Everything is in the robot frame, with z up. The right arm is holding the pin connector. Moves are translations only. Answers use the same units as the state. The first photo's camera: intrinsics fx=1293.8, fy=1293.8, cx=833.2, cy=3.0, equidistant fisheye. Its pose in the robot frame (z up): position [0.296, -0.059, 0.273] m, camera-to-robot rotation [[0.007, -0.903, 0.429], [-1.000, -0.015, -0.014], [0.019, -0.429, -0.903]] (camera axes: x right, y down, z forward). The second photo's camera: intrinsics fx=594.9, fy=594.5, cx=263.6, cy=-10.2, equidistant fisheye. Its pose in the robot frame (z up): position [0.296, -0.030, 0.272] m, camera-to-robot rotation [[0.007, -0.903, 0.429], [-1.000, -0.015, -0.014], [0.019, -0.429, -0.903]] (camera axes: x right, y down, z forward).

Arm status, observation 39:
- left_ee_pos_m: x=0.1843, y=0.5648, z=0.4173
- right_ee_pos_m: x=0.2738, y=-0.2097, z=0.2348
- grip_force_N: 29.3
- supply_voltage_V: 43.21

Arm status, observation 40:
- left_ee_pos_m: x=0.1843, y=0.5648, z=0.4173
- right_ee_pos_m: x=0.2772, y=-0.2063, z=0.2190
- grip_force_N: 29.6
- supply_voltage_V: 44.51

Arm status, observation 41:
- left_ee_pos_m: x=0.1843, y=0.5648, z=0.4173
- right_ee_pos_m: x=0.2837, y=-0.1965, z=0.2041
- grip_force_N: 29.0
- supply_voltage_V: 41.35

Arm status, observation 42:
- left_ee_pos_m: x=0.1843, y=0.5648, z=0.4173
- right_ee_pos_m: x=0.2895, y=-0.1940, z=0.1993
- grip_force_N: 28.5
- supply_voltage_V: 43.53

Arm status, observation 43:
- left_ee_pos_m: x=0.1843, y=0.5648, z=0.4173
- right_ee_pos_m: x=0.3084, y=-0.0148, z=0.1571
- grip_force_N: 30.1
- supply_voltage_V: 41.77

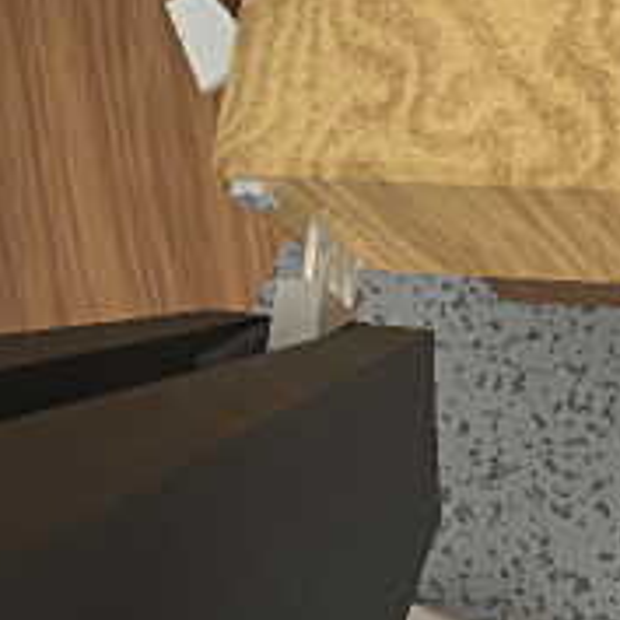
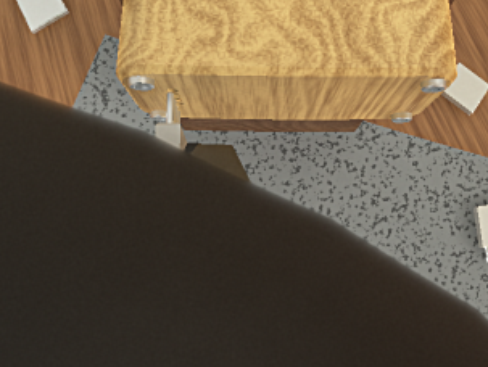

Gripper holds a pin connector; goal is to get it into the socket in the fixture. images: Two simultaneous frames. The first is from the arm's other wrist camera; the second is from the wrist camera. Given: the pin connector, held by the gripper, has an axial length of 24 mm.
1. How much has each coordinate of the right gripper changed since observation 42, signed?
x=0.0189, y=0.1792, z=-0.0422
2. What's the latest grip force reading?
30.1 N
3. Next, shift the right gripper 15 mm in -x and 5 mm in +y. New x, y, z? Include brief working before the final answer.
Now at x=0.3084, y=-0.0148, z=0.1571
Move by x=-0.0150, y=0.0050, z=0.0000
x: 0.3084 - 0.0150 = 0.2934
y: -0.0148 + 0.0050 = -0.0098
z: 0.1571 + 0.0000 = 0.1571
=> x=0.2934, y=-0.0098, z=0.1571
